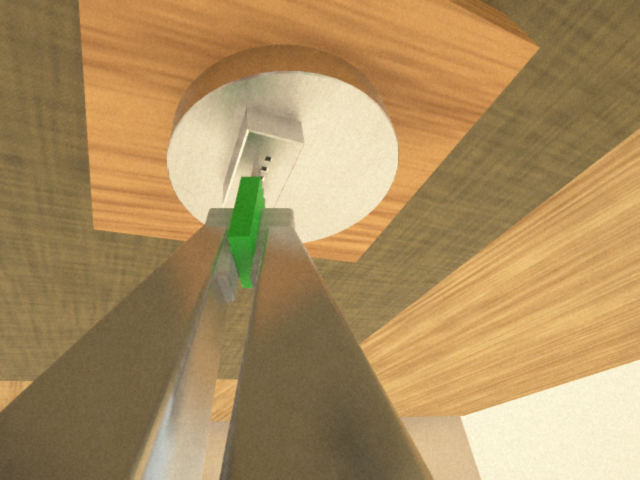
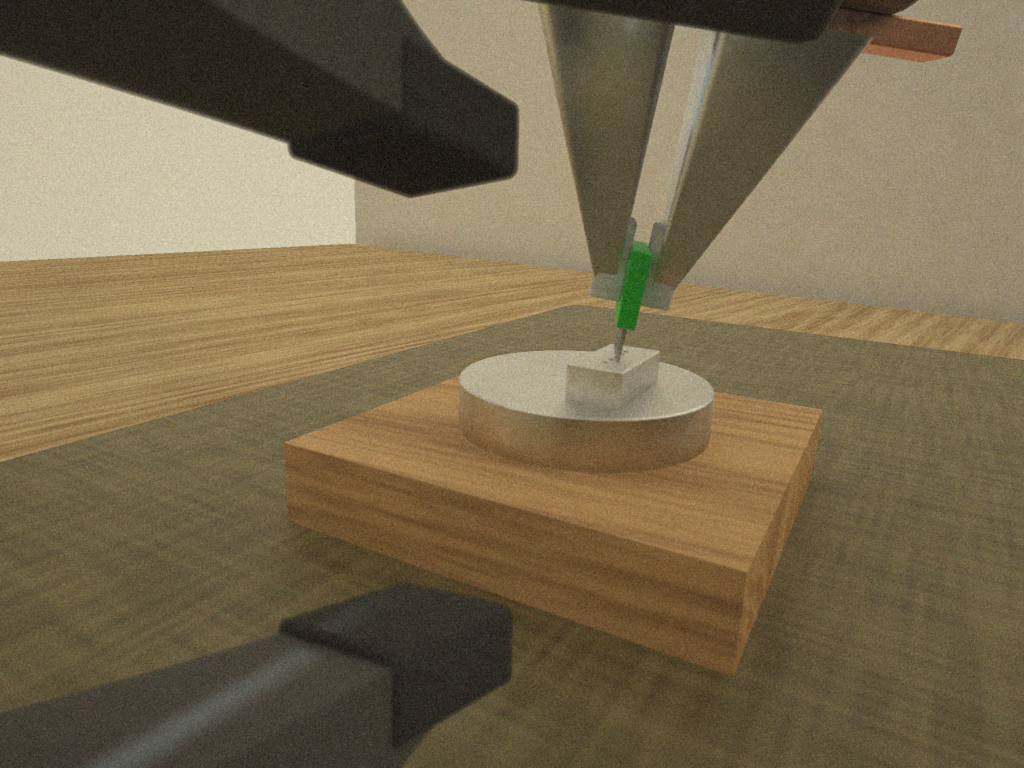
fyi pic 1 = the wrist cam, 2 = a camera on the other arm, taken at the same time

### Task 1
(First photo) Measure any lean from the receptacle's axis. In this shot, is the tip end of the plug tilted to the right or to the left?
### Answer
It's tilted to the right.
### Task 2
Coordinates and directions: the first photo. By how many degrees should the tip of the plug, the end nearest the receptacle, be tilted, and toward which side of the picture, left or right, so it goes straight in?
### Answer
8° to the left
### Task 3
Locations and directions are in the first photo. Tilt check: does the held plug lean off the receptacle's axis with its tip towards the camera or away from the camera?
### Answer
Away
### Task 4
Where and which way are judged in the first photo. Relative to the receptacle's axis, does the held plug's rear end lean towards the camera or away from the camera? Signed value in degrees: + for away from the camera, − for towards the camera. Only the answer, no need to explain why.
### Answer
-3
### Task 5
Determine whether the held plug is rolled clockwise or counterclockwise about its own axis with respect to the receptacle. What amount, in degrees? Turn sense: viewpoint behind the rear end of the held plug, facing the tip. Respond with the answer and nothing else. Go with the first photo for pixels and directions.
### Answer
23° counterclockwise
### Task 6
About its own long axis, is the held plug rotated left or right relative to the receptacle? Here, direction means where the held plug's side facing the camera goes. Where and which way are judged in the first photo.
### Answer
Left
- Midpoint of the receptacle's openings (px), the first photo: (260, 178)
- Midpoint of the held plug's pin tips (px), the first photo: (260, 180)
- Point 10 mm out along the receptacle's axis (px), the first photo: (261, 206)
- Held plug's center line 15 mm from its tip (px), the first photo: (253, 221)
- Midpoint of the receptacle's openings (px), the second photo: (615, 356)
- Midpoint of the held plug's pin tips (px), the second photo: (616, 353)
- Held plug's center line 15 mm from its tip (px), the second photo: (629, 297)
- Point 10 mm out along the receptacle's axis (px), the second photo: (618, 318)
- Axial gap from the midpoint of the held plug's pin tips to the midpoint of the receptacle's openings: 0.8 mm
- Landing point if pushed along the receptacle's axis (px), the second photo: (616, 356)
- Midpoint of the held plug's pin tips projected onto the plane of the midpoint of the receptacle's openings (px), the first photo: (260, 178)
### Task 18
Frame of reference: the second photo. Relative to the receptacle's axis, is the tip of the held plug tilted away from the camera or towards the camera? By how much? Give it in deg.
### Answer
4° away
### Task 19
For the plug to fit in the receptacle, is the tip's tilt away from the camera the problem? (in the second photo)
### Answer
Yes
